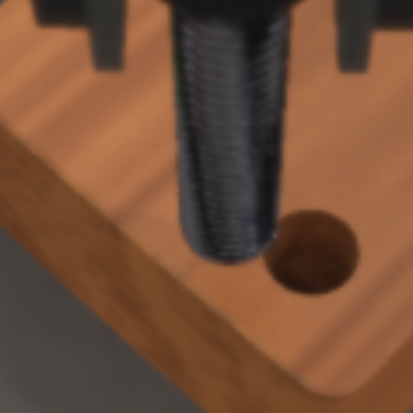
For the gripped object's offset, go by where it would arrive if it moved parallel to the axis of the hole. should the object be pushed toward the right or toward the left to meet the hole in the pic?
toward the right

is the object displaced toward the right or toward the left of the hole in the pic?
toward the left

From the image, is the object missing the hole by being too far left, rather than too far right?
Yes

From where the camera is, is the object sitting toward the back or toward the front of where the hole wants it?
front

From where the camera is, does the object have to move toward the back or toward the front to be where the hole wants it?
back

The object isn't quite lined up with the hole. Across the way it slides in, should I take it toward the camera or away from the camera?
away
